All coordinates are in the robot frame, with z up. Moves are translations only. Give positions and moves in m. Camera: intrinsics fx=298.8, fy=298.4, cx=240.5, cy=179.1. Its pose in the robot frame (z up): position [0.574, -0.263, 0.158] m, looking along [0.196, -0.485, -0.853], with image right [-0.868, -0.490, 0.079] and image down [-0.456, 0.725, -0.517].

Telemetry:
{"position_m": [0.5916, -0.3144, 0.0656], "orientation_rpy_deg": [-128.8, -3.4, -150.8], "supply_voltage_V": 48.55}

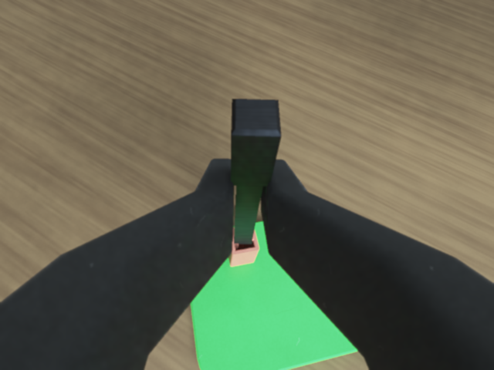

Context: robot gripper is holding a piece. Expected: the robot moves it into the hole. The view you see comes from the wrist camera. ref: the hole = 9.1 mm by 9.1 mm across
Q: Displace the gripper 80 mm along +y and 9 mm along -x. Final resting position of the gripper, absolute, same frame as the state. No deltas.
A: [0.5826, -0.2344, 0.0656]
